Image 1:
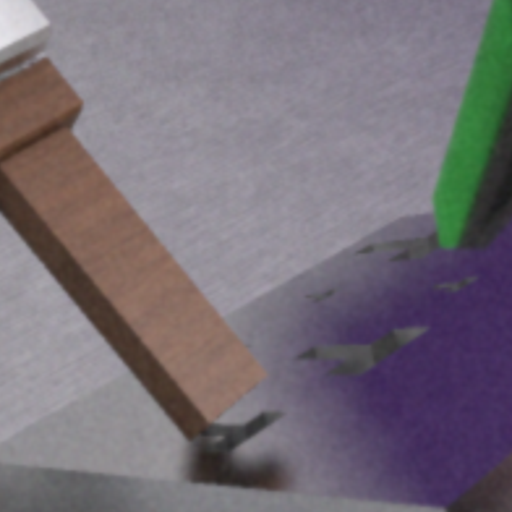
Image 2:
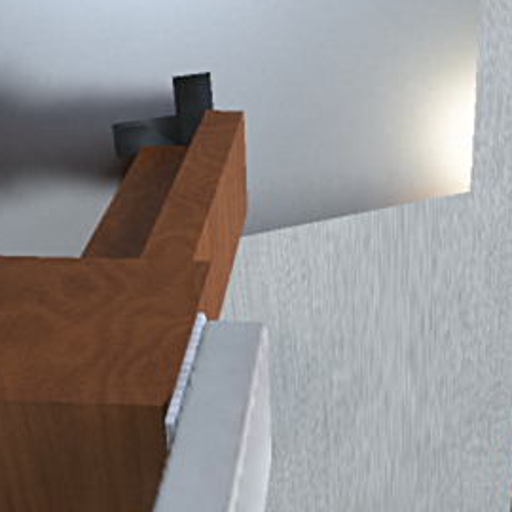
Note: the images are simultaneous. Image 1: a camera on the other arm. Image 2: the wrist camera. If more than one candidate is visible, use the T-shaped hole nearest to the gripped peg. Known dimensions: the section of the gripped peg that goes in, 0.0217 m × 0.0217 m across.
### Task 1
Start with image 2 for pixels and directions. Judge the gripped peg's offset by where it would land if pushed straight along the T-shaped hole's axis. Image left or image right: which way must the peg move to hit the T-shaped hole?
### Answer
Image left
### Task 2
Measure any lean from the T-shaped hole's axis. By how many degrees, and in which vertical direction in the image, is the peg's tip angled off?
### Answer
6.9° up
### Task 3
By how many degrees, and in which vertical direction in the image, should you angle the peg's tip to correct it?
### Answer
6.9° down
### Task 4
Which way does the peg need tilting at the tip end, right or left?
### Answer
Left
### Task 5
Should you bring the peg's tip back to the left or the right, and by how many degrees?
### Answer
The left, 28.7°
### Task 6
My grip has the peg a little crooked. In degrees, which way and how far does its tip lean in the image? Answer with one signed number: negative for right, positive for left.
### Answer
-28.7°
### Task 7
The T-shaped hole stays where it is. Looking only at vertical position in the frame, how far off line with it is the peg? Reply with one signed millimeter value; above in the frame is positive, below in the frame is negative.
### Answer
-5.0 mm
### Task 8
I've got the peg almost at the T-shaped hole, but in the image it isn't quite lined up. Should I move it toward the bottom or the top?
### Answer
top
